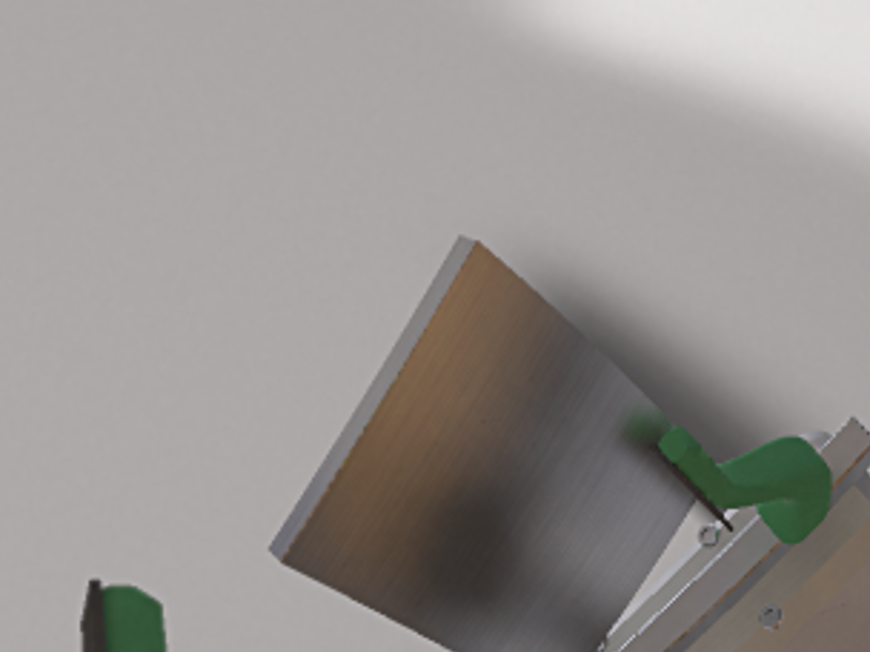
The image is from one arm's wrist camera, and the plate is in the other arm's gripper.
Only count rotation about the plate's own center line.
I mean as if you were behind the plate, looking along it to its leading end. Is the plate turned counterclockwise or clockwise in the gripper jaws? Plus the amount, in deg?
15° clockwise
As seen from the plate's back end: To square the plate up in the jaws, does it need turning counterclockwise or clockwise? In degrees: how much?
15° counterclockwise
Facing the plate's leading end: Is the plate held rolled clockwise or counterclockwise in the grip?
counterclockwise
